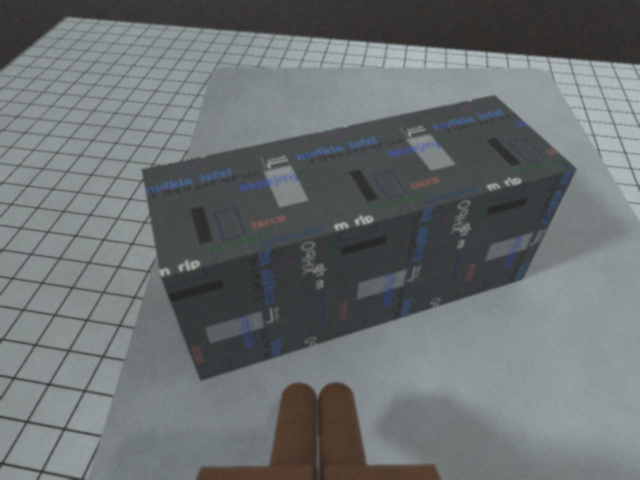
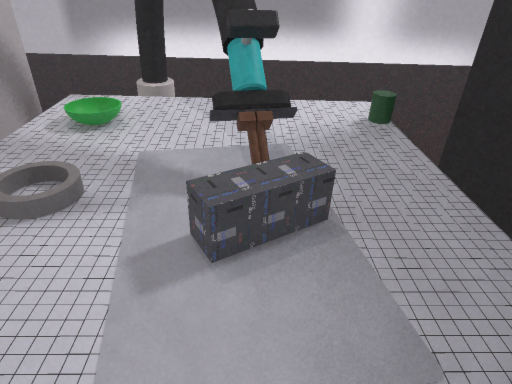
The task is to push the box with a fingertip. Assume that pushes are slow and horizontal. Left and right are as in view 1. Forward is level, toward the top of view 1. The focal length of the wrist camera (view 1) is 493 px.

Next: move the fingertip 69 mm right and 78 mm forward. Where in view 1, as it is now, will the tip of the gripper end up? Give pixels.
[484, 227]

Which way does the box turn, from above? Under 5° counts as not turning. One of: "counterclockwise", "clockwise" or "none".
counterclockwise

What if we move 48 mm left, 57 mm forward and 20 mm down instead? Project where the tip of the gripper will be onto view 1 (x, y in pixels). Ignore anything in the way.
[202, 297]

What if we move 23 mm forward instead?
[317, 344]

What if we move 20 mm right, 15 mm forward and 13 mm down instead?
[374, 382]

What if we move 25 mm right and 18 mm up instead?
[405, 383]

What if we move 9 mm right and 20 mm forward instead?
[345, 351]

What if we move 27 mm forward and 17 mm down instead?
[318, 358]

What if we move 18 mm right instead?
[376, 409]
